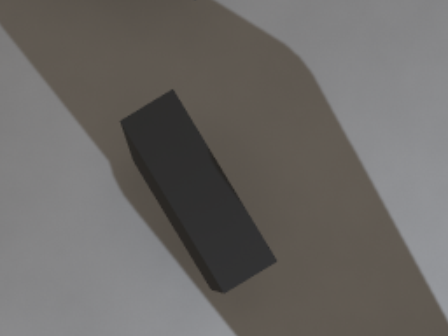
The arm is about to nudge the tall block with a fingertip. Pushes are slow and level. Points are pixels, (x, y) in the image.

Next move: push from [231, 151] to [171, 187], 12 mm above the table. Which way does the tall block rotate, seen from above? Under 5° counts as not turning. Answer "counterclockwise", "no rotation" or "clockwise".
counterclockwise
